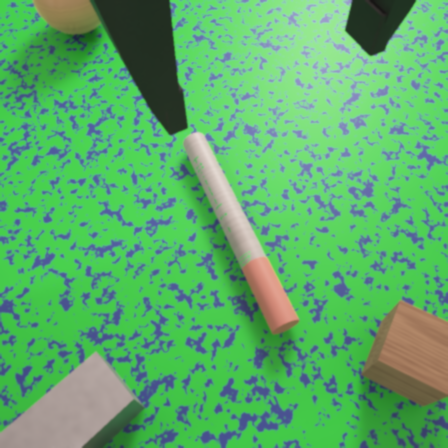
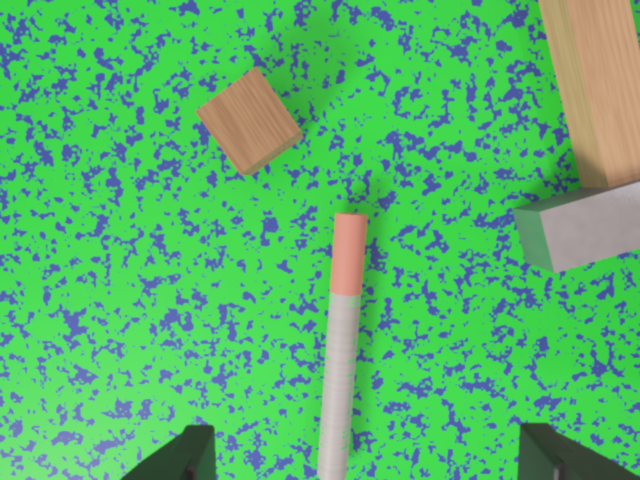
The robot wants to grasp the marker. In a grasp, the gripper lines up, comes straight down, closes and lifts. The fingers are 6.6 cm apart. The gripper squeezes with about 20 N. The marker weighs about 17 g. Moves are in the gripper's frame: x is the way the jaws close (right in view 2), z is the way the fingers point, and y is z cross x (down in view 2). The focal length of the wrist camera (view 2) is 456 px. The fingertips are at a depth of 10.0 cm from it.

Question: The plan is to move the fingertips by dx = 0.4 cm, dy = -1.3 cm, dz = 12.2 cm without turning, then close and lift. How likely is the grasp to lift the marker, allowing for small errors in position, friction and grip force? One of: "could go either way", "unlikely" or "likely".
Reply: unlikely

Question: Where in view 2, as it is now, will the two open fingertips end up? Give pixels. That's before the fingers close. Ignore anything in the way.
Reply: (280, 280) and (417, 279)

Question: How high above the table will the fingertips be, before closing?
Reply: 2.0 cm

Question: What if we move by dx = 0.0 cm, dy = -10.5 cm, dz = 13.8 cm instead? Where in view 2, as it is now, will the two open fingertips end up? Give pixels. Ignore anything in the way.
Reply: (272, 90) and (406, 89)
